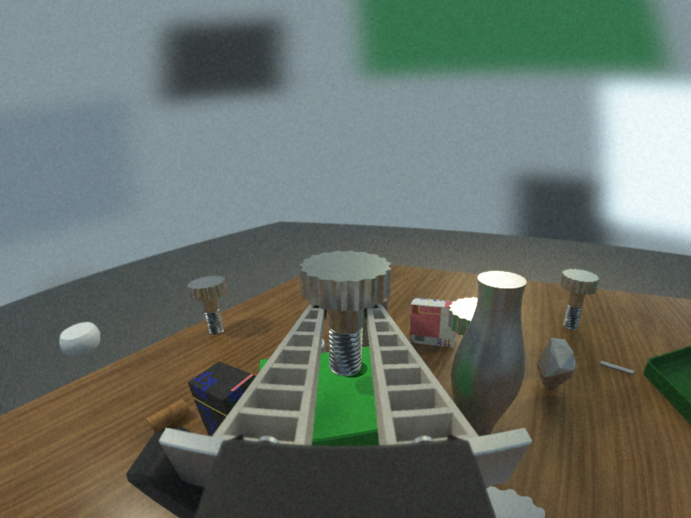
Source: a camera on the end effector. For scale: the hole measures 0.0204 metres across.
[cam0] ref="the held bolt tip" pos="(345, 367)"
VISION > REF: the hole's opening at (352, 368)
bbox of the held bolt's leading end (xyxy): [330, 358, 360, 376]
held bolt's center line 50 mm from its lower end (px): (345, 294)
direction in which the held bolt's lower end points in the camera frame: [0.00, 0.95, 0.32]
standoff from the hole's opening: 13.6 mm
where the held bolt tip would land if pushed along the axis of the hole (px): (346, 384)
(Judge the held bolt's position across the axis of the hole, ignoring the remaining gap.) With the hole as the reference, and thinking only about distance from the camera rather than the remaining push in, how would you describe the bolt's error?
Closer to the camera than the target
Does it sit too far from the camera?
No.
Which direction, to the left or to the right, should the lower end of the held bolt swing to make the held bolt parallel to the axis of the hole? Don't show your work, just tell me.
right
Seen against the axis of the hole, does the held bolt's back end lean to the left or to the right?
right
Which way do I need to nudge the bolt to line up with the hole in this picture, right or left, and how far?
Right, 4.6 mm
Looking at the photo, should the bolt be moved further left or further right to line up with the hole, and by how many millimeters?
Further right, 4.6 mm
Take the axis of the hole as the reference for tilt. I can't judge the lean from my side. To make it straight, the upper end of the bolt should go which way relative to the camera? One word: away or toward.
away
